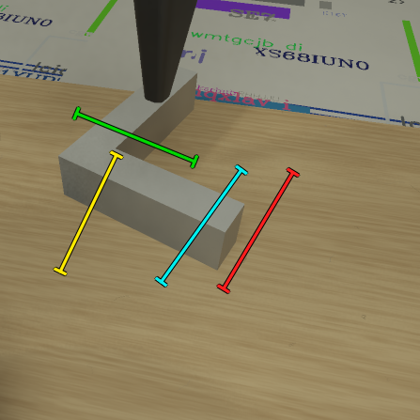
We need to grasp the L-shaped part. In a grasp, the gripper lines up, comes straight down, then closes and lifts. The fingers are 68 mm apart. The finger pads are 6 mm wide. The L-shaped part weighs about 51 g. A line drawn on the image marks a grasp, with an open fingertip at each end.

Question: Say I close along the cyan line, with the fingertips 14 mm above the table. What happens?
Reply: It's held firmly, and lifts cleanly.
